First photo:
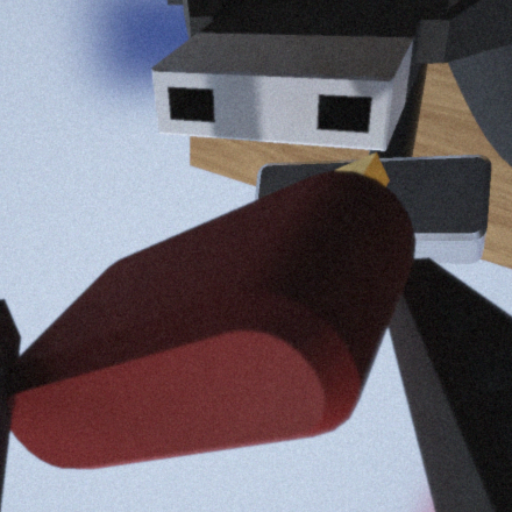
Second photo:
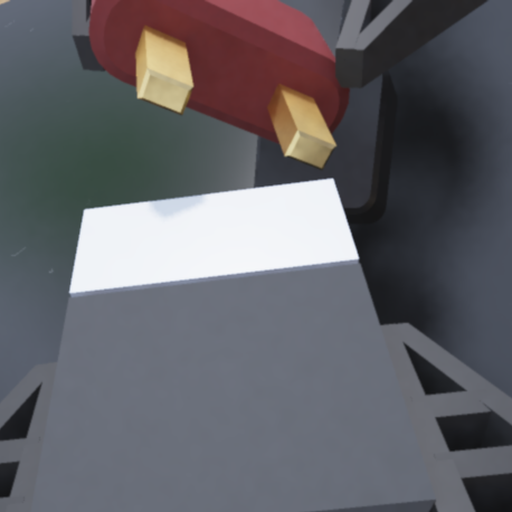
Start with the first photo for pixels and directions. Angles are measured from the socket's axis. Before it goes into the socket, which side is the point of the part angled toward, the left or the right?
It's angled toward the right.
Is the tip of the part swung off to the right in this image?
Yes.
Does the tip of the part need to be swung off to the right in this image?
No.
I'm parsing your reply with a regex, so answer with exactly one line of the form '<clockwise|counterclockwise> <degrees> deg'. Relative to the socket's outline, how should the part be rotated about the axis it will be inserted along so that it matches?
clockwise 30 deg
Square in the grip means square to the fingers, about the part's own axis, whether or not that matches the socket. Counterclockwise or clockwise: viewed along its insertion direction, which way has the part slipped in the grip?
It has slipped counterclockwise in the grip.
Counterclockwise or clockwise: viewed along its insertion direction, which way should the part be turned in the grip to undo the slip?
It should be turned clockwise in the grip.
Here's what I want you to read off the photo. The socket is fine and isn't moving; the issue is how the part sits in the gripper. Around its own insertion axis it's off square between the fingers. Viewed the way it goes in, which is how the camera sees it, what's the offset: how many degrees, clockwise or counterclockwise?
28 degrees counterclockwise
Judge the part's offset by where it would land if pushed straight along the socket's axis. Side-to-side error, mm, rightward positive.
6.4 mm
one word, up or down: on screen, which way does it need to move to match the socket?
up
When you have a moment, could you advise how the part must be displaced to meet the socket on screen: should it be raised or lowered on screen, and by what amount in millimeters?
Raised, 9.8 mm
